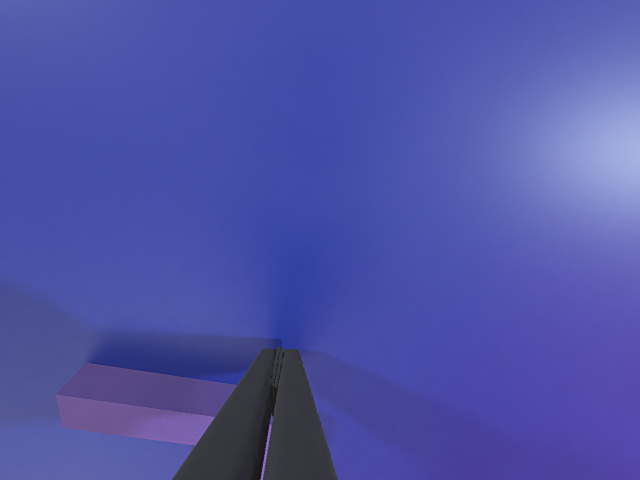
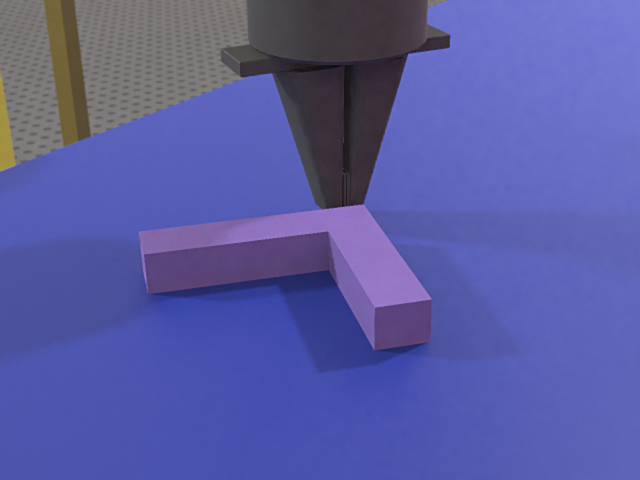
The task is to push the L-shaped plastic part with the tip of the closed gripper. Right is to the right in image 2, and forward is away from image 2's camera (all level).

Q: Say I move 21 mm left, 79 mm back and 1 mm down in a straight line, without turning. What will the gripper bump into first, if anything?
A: The L-shaped plastic part
